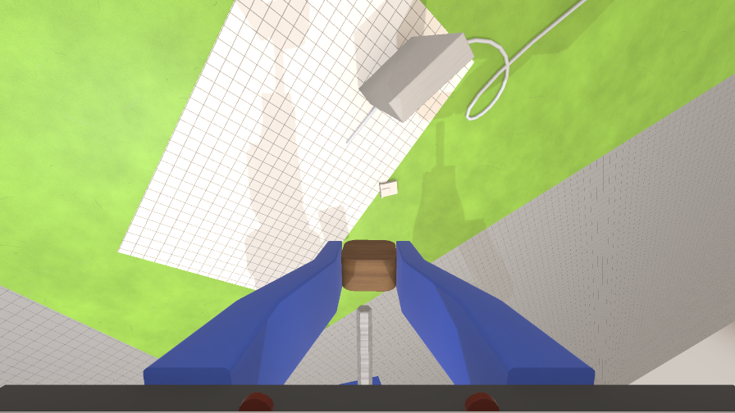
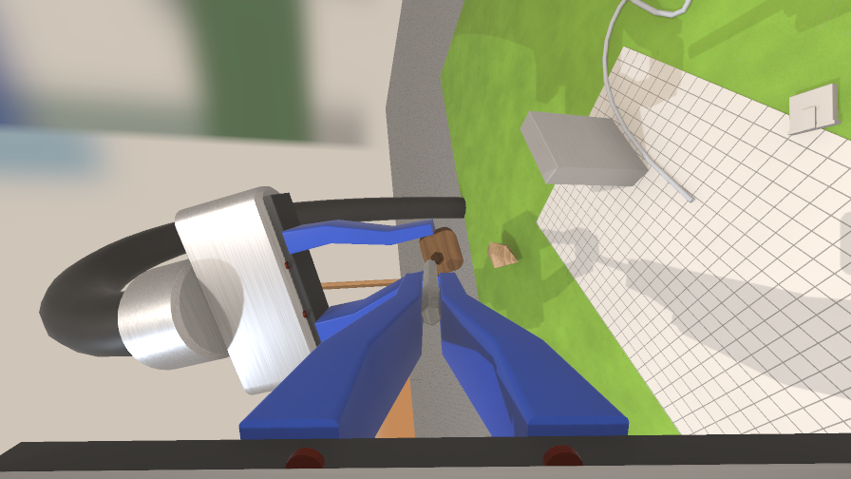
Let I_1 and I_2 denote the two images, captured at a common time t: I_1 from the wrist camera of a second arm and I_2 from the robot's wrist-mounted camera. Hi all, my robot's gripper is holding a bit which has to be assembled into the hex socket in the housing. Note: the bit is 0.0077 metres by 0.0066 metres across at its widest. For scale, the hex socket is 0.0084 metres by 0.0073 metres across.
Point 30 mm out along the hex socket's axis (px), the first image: (365, 333)
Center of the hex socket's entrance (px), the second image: (437, 258)
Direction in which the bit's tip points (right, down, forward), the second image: [0.01, -0.18, 0.98]
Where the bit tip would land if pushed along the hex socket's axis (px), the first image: (363, 287)
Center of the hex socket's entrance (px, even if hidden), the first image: (364, 281)
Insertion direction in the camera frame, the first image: [0.00, -0.96, -0.29]

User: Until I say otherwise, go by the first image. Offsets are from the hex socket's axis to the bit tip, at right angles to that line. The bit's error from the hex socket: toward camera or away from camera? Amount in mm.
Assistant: Toward camera, 5.3 mm.

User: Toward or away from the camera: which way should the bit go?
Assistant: Away from the camera
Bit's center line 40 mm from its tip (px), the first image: (364, 376)
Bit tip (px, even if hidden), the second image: (430, 265)
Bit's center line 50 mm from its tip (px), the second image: (430, 294)
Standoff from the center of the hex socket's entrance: 11.3 mm
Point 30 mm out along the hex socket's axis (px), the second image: (441, 270)
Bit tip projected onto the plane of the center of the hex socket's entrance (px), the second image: (429, 260)
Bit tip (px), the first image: (364, 308)

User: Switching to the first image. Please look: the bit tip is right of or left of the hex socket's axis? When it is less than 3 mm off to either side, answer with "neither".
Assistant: neither
